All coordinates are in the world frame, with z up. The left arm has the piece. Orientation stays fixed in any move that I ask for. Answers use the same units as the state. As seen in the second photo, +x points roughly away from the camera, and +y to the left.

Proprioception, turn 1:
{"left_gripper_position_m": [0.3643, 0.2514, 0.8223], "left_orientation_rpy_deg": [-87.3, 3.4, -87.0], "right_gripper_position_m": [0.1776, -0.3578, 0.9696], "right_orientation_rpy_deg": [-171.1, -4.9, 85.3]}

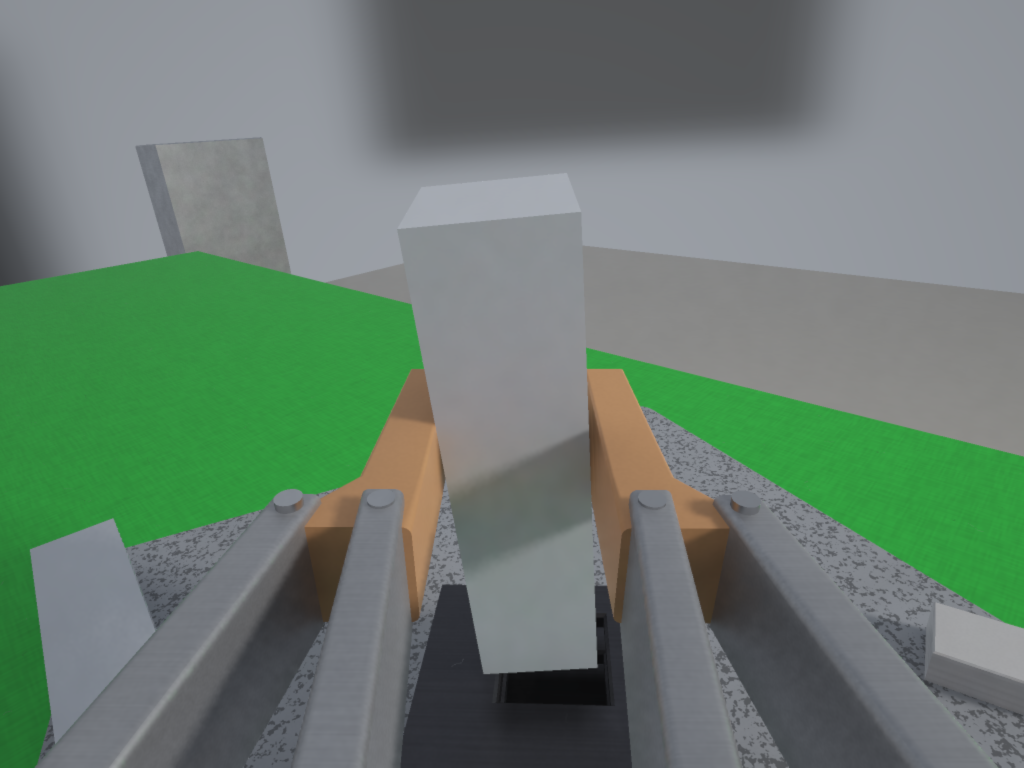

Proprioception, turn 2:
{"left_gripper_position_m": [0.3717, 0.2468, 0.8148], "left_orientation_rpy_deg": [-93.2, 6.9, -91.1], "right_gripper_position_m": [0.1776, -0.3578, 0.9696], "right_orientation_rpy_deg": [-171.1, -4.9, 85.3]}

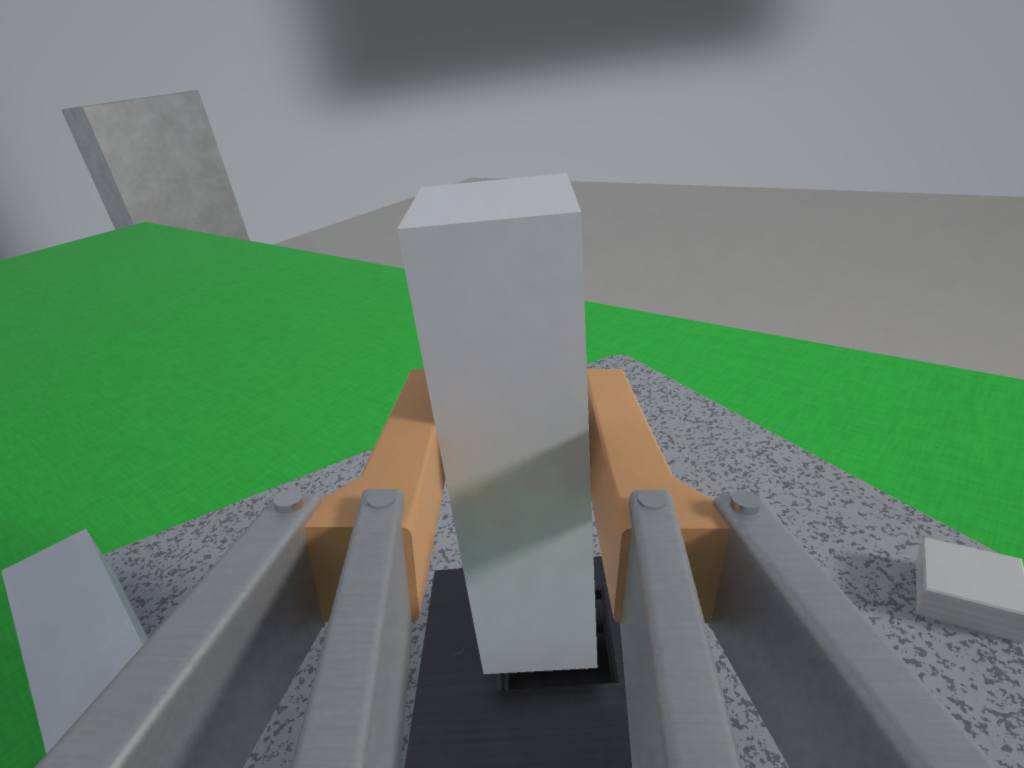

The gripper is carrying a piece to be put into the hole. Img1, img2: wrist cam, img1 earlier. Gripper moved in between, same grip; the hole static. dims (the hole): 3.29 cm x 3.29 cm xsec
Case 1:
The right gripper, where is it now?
[0.1776, -0.3578, 0.9696]

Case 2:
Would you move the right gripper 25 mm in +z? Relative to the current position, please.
[0.0000, 0.0000, 0.0250]
